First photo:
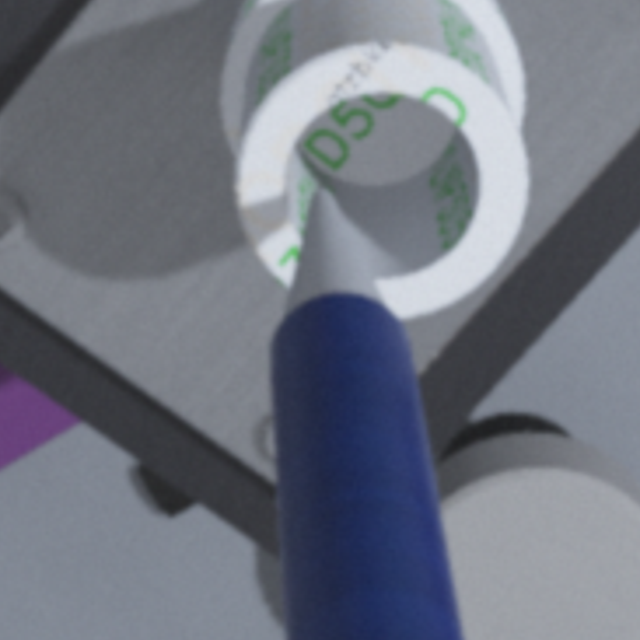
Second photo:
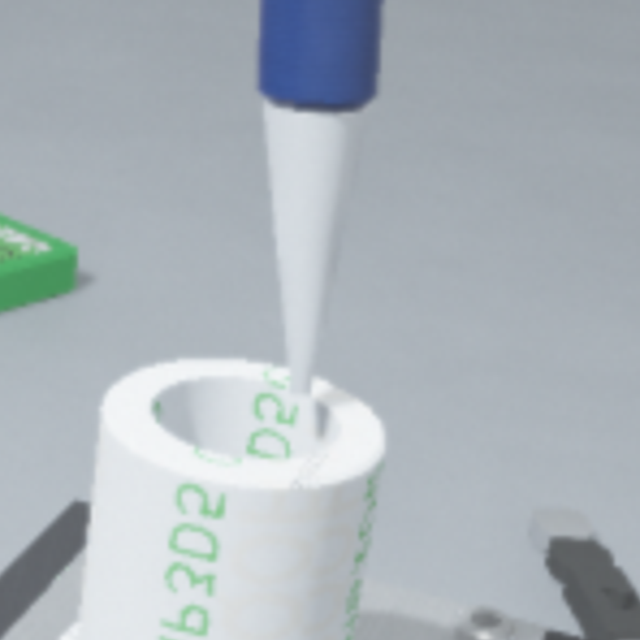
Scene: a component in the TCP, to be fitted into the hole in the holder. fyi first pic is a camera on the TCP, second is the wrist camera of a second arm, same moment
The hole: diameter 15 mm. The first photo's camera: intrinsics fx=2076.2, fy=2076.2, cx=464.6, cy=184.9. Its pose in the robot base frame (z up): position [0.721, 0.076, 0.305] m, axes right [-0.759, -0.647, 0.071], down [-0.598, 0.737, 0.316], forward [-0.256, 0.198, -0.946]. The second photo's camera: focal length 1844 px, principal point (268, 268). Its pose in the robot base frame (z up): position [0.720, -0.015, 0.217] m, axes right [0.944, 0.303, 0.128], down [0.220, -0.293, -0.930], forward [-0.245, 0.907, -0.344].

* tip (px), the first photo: (321, 198)
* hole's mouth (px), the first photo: (382, 186)
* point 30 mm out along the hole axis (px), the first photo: (398, 340)
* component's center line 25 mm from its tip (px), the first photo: (341, 363)
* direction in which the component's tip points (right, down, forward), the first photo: [-0.11, -0.42, 0.90]
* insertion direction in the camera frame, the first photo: [-0.07, -0.32, 0.95]
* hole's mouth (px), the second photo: (245, 416)
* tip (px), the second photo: (300, 392)
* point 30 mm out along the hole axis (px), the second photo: (297, 39)
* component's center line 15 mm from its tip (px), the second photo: (310, 206)
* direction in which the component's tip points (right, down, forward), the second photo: [-0.05, 0.96, 0.27]
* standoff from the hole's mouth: 2 mm
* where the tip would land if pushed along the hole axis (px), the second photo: (298, 411)
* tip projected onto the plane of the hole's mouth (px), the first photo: (321, 191)
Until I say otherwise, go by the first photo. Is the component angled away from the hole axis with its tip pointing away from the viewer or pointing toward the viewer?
toward
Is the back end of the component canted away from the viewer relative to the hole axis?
yes
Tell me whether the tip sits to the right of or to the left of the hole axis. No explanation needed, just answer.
left
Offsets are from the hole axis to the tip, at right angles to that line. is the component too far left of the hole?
yes
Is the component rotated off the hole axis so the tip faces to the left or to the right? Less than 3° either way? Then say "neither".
neither
